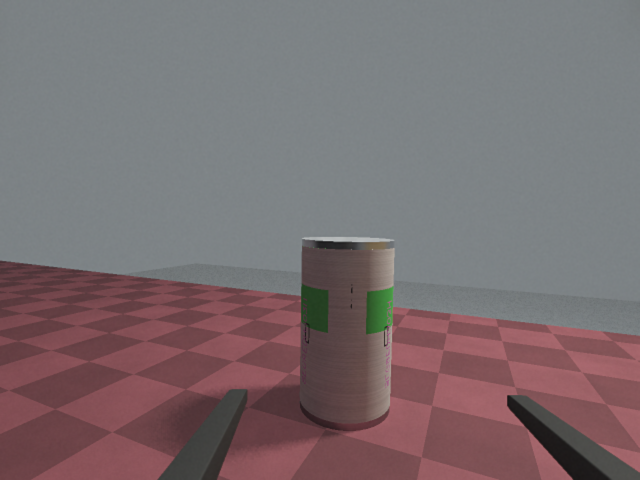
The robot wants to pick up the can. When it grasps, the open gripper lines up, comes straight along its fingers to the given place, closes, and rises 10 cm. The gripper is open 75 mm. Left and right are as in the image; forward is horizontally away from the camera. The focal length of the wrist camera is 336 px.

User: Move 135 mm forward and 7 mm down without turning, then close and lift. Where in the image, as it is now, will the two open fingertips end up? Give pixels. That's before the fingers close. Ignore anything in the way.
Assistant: [289, 303] and [397, 305]

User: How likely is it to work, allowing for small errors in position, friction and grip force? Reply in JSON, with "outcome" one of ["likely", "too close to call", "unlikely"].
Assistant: {"outcome": "too close to call"}
